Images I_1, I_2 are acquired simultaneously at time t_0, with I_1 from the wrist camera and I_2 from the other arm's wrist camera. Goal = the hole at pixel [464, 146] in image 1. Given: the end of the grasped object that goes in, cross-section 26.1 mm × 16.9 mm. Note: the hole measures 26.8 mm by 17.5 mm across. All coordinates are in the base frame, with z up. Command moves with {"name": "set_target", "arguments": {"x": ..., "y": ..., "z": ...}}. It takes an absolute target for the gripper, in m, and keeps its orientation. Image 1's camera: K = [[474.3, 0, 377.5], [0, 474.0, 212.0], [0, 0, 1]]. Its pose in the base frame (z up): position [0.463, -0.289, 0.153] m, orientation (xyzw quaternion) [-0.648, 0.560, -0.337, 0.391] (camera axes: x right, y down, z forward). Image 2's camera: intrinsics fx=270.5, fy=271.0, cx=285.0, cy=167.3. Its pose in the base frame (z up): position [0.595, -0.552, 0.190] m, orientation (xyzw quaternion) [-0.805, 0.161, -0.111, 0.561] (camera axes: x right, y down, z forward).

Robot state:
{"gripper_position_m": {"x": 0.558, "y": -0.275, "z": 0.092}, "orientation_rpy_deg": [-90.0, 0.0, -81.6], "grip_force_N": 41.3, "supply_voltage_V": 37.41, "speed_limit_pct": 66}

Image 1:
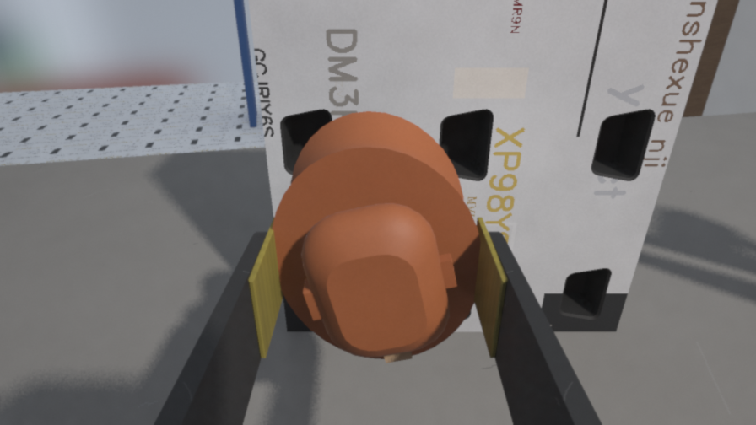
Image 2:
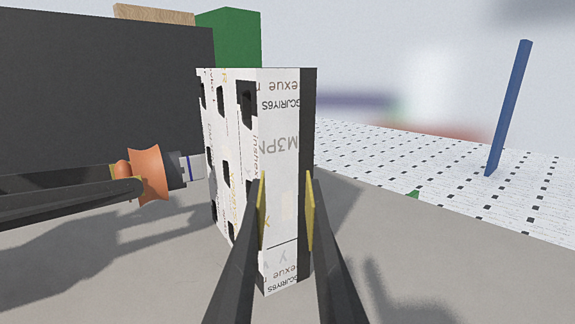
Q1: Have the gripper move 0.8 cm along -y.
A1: {"name": "set_target", "arguments": {"x": 0.558, "y": -0.283, "z": 0.092}}
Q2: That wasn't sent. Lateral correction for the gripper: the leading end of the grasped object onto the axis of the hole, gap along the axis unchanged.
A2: {"name": "set_target", "arguments": {"x": 0.563, "y": -0.307, "z": 0.092}}
